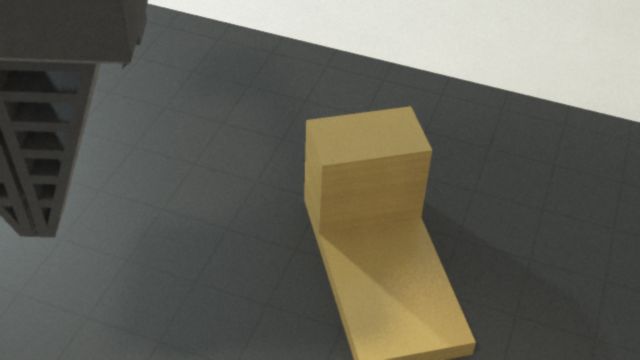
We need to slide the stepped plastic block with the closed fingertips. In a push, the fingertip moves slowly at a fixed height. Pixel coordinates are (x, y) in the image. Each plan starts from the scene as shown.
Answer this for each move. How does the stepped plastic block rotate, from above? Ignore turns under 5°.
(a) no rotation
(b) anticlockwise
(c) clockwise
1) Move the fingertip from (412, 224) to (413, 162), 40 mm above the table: b
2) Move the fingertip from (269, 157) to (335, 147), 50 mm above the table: c
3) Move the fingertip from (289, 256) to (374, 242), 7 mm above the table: b
